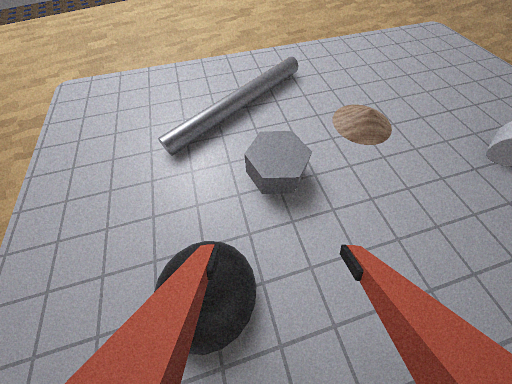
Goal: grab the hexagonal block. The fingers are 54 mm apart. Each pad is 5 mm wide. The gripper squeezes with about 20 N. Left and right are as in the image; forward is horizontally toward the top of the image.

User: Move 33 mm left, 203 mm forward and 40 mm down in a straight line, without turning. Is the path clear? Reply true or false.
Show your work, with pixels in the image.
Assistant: Path of the gripper's tip: (279, 248) to (236, 74)
Height above the table: 76 mm to 36 mm
Nothing is in the way.
Answer: true
